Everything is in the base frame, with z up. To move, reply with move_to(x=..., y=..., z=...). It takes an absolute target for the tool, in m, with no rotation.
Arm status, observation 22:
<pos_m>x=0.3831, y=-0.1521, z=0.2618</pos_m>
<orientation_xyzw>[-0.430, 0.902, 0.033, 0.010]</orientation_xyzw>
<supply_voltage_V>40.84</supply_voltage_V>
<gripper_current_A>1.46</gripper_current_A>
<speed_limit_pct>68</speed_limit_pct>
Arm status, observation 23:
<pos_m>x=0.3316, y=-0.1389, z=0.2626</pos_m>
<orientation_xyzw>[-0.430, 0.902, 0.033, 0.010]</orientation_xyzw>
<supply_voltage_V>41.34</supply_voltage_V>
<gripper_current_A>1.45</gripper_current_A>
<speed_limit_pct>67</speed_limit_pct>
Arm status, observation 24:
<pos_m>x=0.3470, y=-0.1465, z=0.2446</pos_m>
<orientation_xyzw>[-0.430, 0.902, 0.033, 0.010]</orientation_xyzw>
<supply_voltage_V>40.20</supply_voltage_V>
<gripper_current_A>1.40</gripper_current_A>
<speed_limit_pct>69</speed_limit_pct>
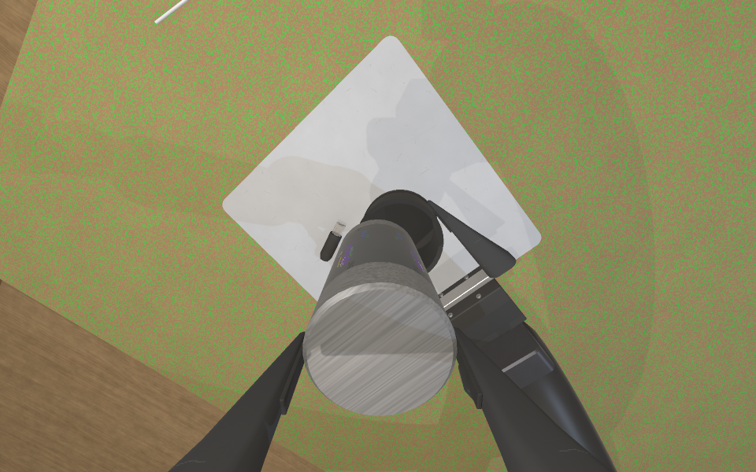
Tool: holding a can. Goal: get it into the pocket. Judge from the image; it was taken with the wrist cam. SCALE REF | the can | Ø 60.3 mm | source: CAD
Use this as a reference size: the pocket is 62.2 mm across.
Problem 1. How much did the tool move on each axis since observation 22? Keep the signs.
x=-0.0361, y=0.0056, z=-0.0172
